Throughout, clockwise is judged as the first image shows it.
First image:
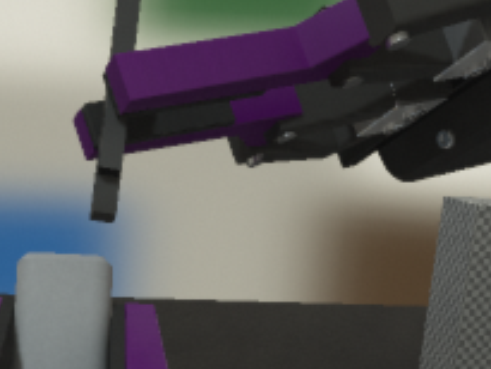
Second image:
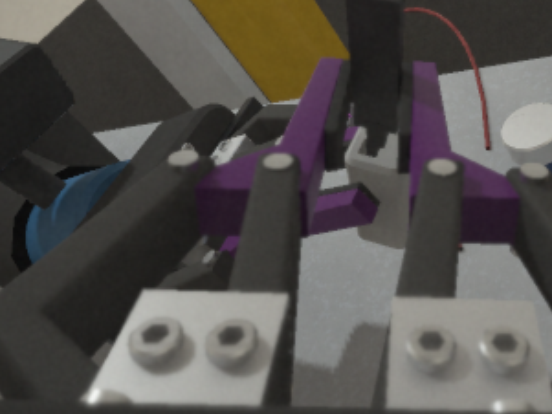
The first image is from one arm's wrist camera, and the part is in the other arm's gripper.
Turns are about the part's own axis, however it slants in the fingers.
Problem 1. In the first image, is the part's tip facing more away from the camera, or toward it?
Toward
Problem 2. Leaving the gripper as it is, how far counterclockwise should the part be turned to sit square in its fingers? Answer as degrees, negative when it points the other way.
-12
